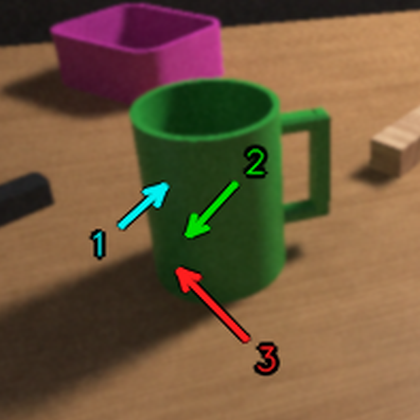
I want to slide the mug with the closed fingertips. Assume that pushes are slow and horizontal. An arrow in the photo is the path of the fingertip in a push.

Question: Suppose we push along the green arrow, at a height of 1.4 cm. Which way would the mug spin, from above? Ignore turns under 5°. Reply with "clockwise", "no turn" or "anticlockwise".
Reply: anticlockwise
